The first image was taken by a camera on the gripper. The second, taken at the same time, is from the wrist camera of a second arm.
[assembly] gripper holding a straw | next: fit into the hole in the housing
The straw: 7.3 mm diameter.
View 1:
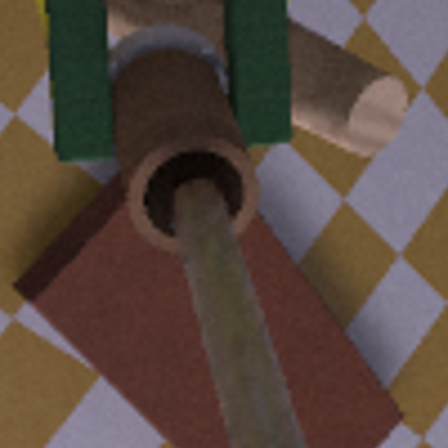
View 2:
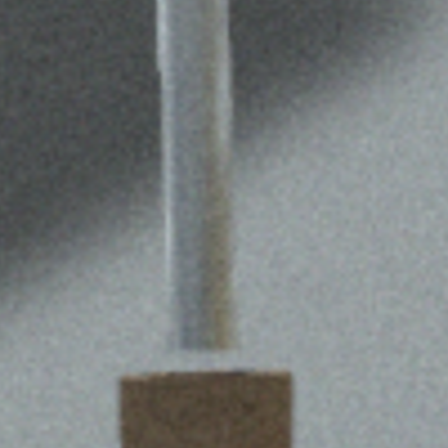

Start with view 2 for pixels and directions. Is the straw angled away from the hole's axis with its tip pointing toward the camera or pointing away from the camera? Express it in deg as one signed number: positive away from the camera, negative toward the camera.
0
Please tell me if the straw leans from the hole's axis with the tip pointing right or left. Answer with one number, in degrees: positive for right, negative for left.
0
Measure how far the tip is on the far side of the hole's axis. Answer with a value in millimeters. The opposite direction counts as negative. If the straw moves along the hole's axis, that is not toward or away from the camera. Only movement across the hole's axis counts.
0
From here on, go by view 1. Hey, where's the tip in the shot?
(196, 204)
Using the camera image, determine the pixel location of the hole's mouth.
(194, 196)
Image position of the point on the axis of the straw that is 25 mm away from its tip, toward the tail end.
(226, 303)
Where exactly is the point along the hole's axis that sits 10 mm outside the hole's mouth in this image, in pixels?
(205, 232)
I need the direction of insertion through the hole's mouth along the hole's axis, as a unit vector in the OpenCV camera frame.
[0.02, -0.35, 0.93]
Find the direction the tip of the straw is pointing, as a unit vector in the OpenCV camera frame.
[0.02, -0.35, 0.93]
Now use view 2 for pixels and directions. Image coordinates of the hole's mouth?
(205, 374)
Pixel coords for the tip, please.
(204, 351)
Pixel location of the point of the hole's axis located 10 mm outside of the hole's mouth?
(202, 276)
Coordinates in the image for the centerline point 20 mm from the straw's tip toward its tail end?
(198, 156)
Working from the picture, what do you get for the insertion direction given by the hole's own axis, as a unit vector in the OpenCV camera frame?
[0.03, 1.00, -0.07]
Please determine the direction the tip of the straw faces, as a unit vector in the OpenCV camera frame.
[0.03, 1.00, -0.07]
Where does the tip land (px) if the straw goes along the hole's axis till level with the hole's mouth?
(205, 374)
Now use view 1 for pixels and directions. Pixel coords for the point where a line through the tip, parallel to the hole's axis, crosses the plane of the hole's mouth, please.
(194, 196)
